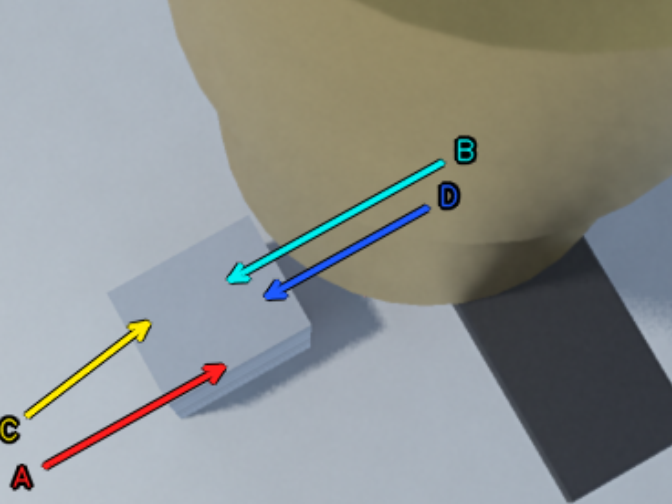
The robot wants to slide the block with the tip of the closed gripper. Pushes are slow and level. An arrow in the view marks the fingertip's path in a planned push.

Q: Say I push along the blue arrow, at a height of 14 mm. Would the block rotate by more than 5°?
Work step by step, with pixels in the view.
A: The push goes from [426, 208] to [268, 296].
In the view, it goes mostly left.
The center of mass is at [213, 321].
The push's line passes through the center of mass.
Pushing left, through the center of mass, slides it with almost no turn.
Answer: No.
